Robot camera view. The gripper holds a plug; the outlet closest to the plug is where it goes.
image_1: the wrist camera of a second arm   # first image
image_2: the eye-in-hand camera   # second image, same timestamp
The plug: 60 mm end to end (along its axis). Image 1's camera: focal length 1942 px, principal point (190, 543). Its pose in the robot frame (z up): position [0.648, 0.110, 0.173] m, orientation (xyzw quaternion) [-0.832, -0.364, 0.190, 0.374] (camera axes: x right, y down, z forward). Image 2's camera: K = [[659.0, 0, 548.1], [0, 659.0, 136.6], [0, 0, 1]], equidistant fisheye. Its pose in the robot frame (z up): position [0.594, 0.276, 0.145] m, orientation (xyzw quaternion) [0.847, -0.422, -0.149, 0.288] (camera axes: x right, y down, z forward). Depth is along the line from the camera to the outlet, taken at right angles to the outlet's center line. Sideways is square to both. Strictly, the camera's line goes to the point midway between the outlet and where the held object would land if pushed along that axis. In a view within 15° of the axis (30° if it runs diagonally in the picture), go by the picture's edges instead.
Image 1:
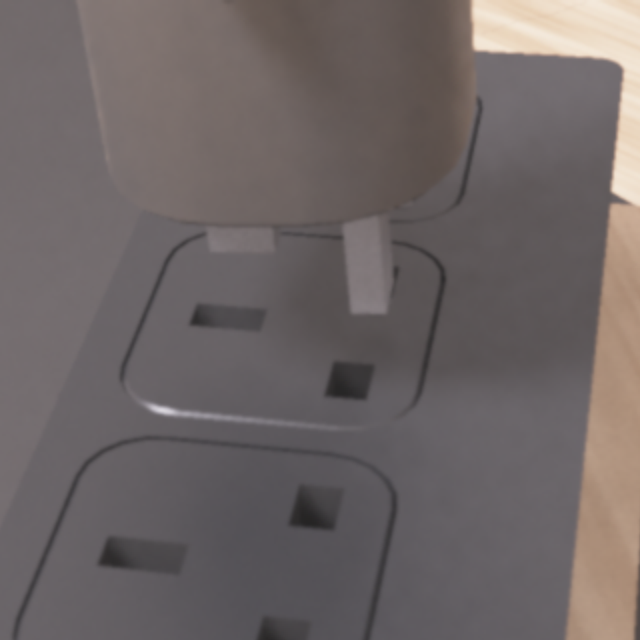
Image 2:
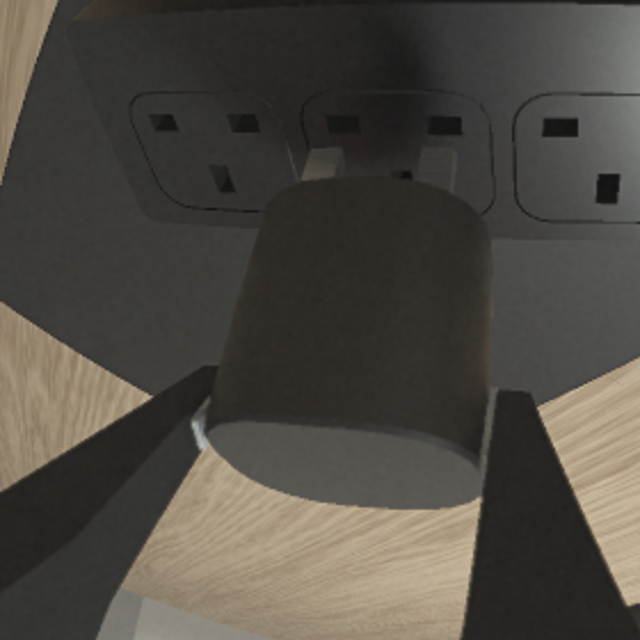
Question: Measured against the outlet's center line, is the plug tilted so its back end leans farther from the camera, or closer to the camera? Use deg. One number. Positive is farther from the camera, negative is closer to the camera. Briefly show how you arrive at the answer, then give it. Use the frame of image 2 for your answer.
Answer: If it were straight, the plug would be seen about 44° from end-on
It's seen about 48° from end-on
Its back end leans 48 - 44 = 4° farther from the camera, so its tip points closer to the camera
=> 4
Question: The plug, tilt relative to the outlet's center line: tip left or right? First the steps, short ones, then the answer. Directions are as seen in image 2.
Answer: Tip at (390, 187)
50 mm back along its center line: (353, 418)
If it were straight, that would be at (335, 405)
The difference has a component of 20.8 px right
At about 6.44 px/mm, that's 20.8 / 6.44 = 3.2 mm
Its back end leans asin(3.2 / 50) = 4° that way, so its tip points left
=> left
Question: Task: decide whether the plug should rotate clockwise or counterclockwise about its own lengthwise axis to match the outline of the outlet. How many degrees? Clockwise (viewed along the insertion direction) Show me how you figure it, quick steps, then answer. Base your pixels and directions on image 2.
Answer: Across its tip, its midline runs from (324, 186) to (459, 186)
Matched to the outlet, that would run from (324, 186) to (459, 186)
So it's rolled about 0°
=> 0°
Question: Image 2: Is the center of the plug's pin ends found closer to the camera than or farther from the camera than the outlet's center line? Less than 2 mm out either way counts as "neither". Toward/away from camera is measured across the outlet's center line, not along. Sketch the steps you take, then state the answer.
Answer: Image 2: tip at (390, 187), outlet at (398, 160)
Image 1: tip at (307, 246), outlet at (287, 322)
Let g be the gap along the axis, d the offset away from image 2's camera, and s the offset to the right in image 2
s ≈ 0.0 mm
In image 2 it looks 5.7 mm out along the axis: 0.67 g + 0.75 d = 5.7
In image 1 it looks 2.5 mm across the axis (right is positive): -0.86 d - 0.5 s = 2.5
Solving: g = 11.8 mm, d = -2.9 mm
=> closer
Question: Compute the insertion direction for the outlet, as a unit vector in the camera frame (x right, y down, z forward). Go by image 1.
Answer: [0.04, 0.76, 0.65]
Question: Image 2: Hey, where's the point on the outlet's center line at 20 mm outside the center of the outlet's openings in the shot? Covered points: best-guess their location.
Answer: (380, 225)
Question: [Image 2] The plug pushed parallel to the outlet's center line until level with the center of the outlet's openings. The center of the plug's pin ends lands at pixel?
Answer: (401, 150)
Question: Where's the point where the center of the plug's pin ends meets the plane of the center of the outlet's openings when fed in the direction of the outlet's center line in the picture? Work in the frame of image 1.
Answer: (307, 328)
